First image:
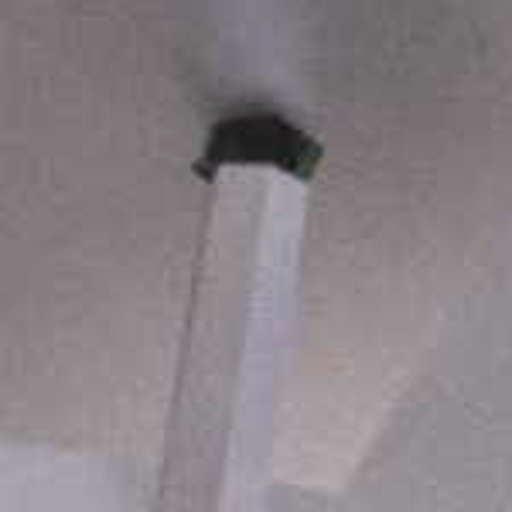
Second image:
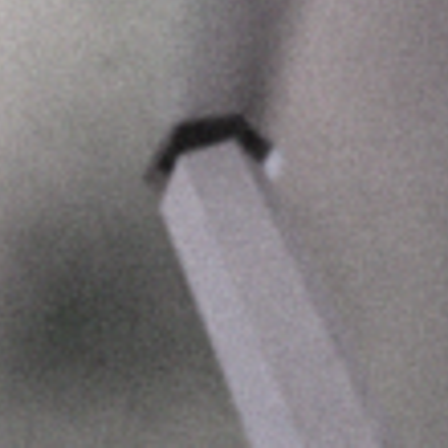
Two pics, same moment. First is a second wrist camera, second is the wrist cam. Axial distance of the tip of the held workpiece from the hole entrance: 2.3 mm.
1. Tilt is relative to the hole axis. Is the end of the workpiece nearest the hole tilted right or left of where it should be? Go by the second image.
left

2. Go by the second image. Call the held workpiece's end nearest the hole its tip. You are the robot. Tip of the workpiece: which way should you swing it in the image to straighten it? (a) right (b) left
a

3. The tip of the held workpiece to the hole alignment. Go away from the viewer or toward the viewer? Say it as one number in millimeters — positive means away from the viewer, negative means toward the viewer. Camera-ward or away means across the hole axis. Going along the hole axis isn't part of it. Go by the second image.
0.0

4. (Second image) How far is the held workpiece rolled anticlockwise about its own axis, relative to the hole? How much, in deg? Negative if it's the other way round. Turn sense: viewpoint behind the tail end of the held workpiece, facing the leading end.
1.9

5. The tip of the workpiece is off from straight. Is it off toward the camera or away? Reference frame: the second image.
away

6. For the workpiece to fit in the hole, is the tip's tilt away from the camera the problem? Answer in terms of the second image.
Yes
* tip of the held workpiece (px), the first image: (259, 180)
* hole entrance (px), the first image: (256, 158)
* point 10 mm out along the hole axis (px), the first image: (255, 260)
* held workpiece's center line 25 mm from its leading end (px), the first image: (209, 502)
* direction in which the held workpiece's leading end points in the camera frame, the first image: [0.13, -0.85, 0.50]
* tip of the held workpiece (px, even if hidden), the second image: (213, 187)
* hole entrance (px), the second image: (215, 165)
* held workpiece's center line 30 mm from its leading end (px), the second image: (311, 410)
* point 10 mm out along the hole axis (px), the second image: (219, 263)
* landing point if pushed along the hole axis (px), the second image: (212, 166)
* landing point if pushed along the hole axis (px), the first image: (259, 158)

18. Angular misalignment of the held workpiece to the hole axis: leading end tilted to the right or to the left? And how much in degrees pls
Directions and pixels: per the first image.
right, 7.6 deg

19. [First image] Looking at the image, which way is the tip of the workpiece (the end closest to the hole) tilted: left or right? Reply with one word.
right
